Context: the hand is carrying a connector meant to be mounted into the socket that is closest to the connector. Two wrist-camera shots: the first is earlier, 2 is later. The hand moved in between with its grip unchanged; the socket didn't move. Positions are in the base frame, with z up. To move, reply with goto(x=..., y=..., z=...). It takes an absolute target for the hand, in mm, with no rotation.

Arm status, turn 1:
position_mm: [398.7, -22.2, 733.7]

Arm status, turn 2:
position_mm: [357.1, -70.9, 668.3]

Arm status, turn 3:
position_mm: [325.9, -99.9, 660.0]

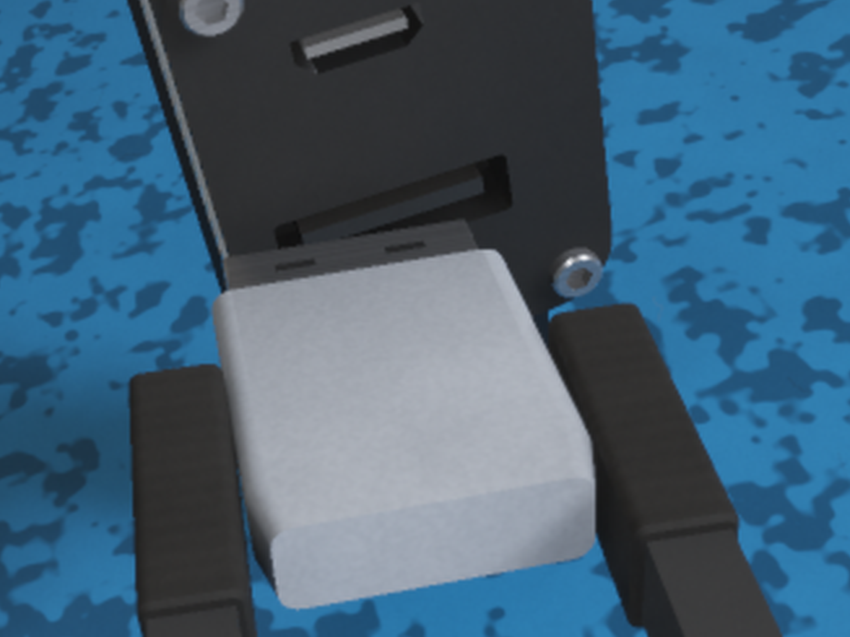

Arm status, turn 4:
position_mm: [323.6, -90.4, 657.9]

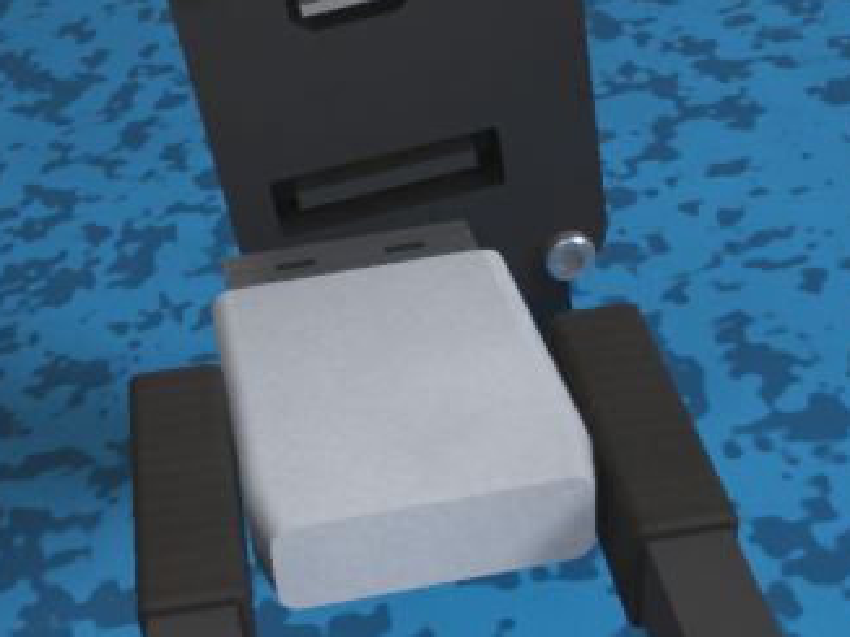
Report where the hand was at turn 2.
[357.1, -70.9, 668.3]
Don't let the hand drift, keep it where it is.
goto(x=323.6, y=-90.4, z=657.9)
